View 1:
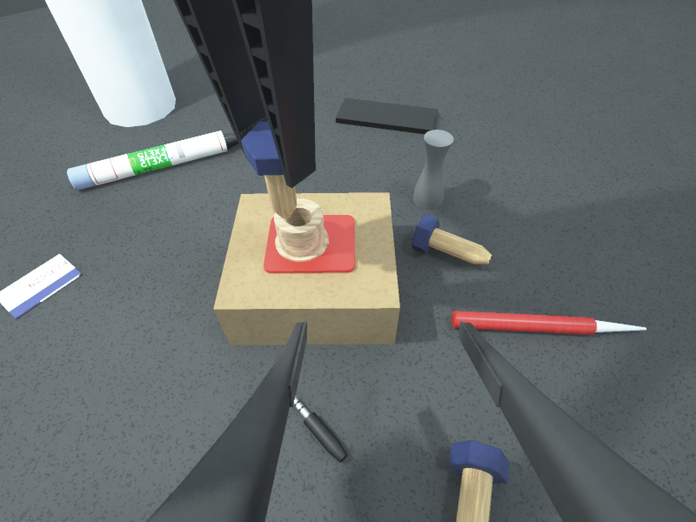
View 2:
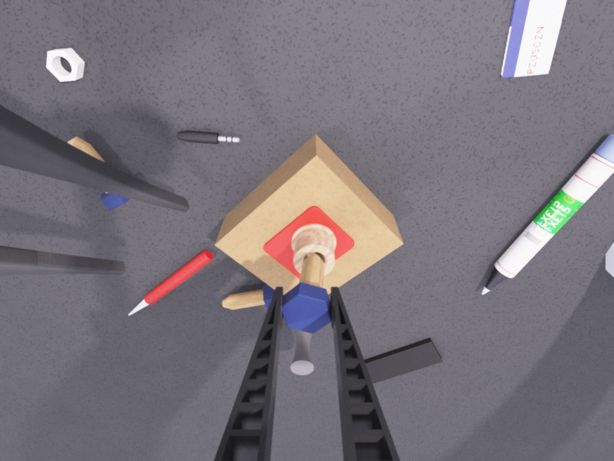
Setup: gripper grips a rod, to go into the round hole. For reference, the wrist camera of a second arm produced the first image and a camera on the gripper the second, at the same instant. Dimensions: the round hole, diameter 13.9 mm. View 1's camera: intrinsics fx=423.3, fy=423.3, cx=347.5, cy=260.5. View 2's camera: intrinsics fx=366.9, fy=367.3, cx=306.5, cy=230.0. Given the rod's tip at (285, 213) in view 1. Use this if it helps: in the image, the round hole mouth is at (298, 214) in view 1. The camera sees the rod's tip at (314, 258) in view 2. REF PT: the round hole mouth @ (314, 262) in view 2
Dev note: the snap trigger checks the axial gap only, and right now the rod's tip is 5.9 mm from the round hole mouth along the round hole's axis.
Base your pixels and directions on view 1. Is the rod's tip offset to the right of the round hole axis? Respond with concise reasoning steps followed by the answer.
Tip at (285, 213), round hole at (298, 214)
Gap along the axis ≈ 5.9 mm
Pushed straight in, it lands at (287, 222)
Its miss has a component of 12.3 px to the left
Scale that way ≈ 1.95 px/mm
Offset = 12.3 / 1.95 = 6.3 mm
Final answer: no

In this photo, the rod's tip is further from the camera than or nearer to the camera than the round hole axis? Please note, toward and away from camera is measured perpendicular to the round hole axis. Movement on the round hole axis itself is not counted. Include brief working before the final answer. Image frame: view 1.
View 1: tip at (285, 213), round hole at (298, 214)
View 2: tip at (314, 258), round hole at (314, 262)
Let g be the gap along the axis, d the offset away from view 1's camera, and s the offset to the right in view 1
s ≈ -6.3 mm
In view 1 it looks 1.3 mm out along the axis: 0.72 g + 0.69 d + 0.01 s = 1.3
In view 2 it looks 0.4 mm across the axis (right is positive): 0.8 d - 0.6 s = 0.4
Solving: g = 5.9 mm, d = -4.2 mm
Final answer: nearer

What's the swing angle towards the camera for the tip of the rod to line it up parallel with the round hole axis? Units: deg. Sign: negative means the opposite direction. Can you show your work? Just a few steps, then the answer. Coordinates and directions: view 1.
If it were straight, the rod would be seen about 47° from end-on
It's seen about 39° from end-on
Its rear end leans 47 - 39 = 8° nearer to the camera, so its tip points further from the camera
Final answer: +8

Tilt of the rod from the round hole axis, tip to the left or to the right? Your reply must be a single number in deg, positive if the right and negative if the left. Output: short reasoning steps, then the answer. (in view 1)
Tip at (285, 213)
30 mm back along its center line: (278, 171)
If it were straight, that would be at (277, 165)
The difference has a component of 0.1 px to the right
At about 2.27 px/mm, that's 0.1 / 2.27 = 0.0 mm
Its rear end leans asin(0.0 / 30) = 0° that way
Final answer: 0
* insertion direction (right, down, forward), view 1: [0.01, 0.64, 0.77]
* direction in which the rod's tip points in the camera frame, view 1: [-0.01, 0.54, 0.84]
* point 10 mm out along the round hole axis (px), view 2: (314, 272)
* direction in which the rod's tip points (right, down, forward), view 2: [0.11, -0.49, 0.86]
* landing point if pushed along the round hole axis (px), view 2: (314, 252)
